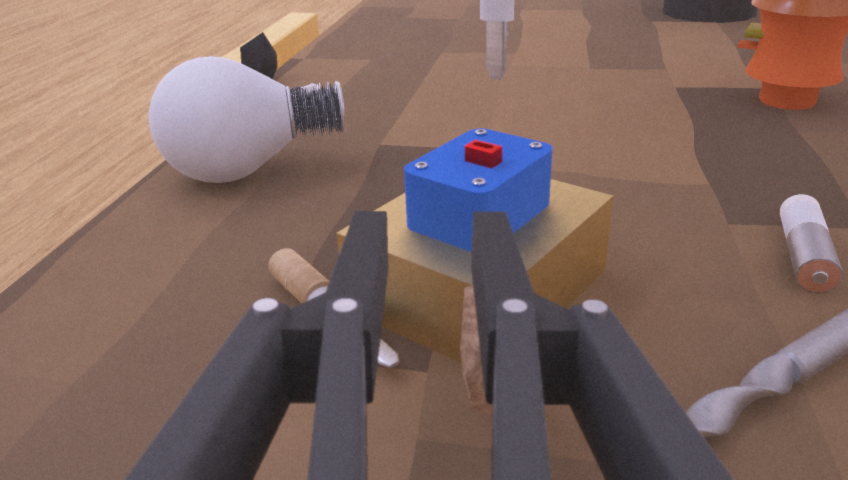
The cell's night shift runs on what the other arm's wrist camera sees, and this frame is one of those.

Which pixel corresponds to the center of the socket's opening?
[483, 145]
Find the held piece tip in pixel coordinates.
[496, 78]
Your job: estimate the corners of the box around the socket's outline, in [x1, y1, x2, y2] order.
[472, 142, 494, 148]
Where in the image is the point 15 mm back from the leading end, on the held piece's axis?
[496, 26]
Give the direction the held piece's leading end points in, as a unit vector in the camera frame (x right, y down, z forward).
[0.04, 0.89, 0.46]
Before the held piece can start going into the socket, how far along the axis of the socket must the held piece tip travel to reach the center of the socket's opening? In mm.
23.1 mm
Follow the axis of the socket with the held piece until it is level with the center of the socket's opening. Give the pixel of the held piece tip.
[495, 152]
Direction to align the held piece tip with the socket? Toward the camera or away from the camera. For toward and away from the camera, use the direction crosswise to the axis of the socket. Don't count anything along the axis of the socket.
Away
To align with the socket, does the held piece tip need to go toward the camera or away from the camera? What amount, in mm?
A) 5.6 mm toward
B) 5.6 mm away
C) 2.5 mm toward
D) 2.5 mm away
B
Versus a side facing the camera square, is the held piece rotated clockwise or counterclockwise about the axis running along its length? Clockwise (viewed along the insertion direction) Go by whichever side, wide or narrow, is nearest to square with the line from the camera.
Clockwise
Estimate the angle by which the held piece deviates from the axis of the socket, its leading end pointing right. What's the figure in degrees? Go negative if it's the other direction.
0
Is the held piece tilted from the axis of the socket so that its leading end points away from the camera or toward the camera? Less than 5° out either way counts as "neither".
neither
